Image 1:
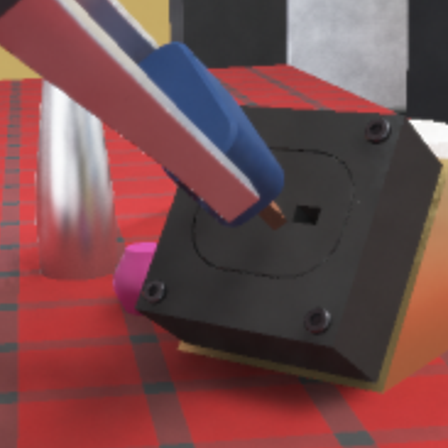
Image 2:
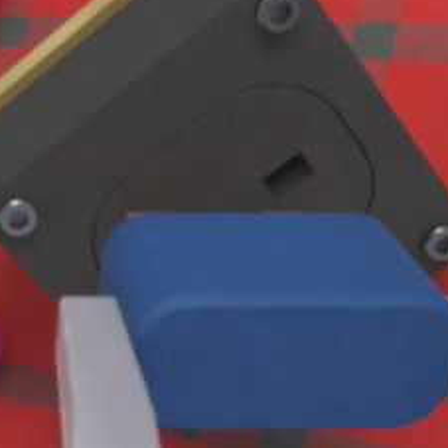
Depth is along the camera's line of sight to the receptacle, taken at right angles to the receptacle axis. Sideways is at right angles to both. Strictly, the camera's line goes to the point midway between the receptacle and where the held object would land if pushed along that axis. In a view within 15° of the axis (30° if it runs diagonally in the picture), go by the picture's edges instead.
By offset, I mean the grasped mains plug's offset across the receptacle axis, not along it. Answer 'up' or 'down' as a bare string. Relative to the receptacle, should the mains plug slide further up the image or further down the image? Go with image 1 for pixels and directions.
down
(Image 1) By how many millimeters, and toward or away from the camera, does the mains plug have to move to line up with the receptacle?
4 mm toward the camera.
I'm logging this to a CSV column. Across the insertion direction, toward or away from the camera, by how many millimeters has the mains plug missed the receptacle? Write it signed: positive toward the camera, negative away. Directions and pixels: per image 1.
-4
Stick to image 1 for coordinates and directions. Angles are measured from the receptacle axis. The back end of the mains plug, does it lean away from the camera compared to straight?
Yes
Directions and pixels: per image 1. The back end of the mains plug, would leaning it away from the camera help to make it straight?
No
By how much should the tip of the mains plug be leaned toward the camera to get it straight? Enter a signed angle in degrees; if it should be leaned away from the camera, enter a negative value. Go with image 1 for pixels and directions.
-2.6°
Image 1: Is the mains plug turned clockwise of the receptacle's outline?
Yes.
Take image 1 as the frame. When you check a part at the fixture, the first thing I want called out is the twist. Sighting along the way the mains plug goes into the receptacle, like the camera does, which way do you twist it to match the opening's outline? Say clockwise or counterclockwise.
counterclockwise
